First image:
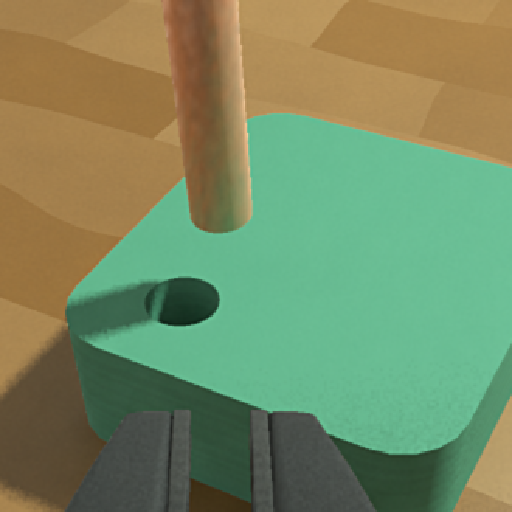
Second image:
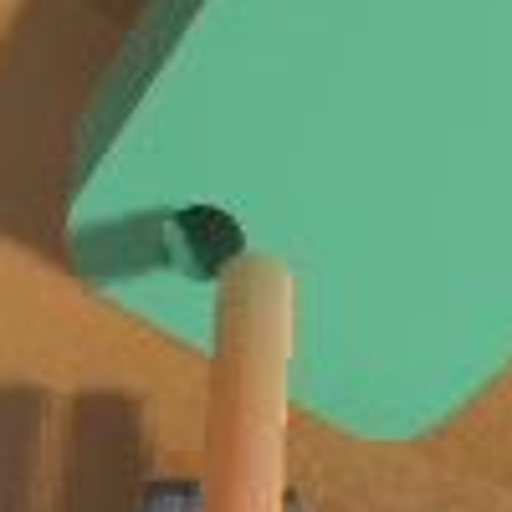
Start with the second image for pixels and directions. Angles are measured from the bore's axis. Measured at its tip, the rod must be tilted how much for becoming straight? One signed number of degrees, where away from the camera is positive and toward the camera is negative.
+2.4°
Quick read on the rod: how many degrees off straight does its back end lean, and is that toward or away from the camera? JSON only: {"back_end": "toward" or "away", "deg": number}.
{"back_end": "away", "deg": 2.4}
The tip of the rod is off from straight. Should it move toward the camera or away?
away
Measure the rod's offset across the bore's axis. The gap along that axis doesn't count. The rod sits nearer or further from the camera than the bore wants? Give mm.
Nearer, 3.3 mm.
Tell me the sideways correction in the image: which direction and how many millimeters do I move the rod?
Left, 6.1 mm
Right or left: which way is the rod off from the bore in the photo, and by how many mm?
Right, 6.1 mm
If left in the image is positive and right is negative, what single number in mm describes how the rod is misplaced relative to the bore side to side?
-6.1 mm
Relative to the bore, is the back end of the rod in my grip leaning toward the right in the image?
No
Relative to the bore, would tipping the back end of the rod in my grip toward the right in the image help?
Yes
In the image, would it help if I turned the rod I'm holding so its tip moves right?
No
